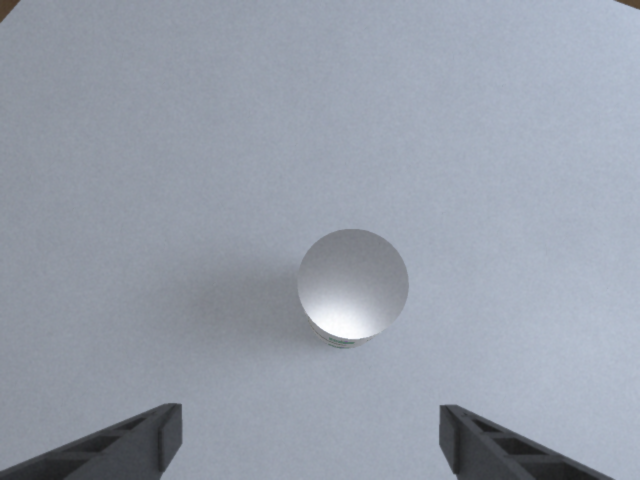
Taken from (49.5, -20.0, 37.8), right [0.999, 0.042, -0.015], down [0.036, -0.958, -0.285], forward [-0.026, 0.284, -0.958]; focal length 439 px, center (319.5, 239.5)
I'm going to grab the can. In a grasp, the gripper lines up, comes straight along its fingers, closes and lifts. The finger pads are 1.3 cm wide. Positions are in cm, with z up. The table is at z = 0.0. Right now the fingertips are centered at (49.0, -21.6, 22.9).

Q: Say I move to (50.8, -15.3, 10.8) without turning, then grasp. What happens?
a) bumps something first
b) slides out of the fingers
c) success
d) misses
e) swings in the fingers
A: c

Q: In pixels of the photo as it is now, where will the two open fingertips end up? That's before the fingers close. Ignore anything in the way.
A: (286, 293) and (417, 293)

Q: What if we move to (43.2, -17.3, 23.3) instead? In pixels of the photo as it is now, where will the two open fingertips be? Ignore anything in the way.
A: (25, 280) and (263, 280)

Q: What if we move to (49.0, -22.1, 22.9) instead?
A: (180, 438) and (439, 440)

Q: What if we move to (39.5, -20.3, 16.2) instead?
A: (33, 368) and (202, 369)

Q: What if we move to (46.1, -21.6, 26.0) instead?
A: (30, 431) and (352, 433)

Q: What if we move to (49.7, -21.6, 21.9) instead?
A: (212, 420) and (452, 422)

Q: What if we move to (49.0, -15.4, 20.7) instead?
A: (219, 251) and (420, 251)

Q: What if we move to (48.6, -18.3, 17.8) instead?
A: (218, 329) and (398, 329)

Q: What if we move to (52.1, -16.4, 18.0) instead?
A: (299, 290) and (478, 290)
